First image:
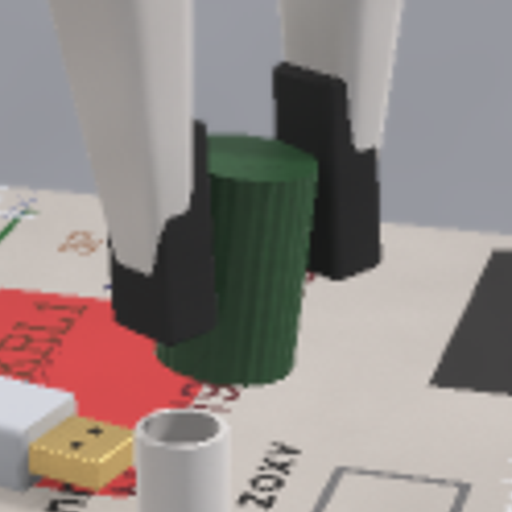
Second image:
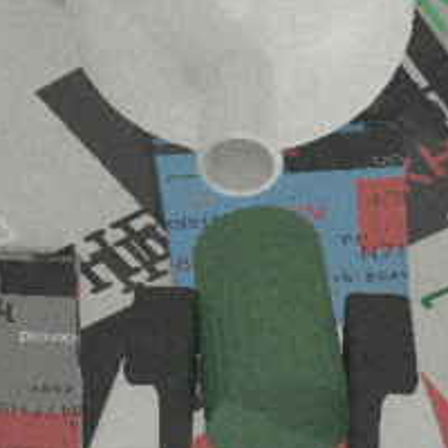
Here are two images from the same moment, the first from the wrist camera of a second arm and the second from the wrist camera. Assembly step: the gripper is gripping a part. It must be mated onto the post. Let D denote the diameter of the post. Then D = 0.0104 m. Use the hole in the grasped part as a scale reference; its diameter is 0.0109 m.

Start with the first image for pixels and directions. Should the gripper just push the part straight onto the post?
Not yet. Swing the part's back end 6° to the left, pivoting on its leading end. Move the part 4.6 mm to the left and 2.2 mm further from the camera. Then push it straight on.
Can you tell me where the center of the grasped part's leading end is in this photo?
x=223, y=357
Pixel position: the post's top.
x=181, y=427
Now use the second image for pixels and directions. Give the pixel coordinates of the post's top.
x=239, y=165
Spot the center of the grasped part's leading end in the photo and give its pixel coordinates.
x=256, y=250
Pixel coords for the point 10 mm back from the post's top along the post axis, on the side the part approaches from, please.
x=239, y=225
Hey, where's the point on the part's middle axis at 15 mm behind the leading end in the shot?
x=271, y=360
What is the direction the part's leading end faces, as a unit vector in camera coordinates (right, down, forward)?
[-0.08, -0.55, 0.83]
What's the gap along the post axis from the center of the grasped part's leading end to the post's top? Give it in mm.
9.3 mm
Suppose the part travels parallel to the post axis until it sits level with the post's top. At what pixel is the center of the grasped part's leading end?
x=256, y=194
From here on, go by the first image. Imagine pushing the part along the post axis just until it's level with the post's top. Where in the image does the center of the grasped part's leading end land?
x=224, y=436
